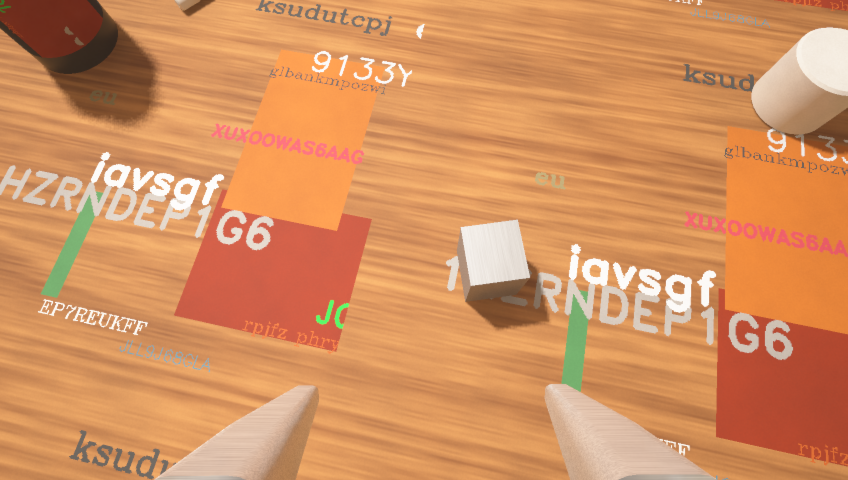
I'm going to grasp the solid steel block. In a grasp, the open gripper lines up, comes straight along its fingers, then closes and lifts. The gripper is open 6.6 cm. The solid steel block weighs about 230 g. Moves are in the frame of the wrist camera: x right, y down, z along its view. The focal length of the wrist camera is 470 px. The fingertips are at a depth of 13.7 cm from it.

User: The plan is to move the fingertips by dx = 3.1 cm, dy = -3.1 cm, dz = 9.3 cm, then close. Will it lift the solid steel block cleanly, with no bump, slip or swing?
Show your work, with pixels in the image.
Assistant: Open fingertips: [425, 269] and [560, 268]
Their height above the table: 2.3 cm
Way in: clear.
The fingers overlap it by 1.9 cm from their tips.
Width at the pads: 2.8 cm
Once gripped, the pads press on it head-on.
Weight: about 230 g
Center of mass: [490, 263]
The pads can hold that.
Answer: Yes.

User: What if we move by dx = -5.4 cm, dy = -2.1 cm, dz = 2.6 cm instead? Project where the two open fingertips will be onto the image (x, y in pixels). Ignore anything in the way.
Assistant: [182, 308] and [370, 307]

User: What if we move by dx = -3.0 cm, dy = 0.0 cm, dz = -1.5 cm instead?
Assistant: [189, 413] and [442, 411]
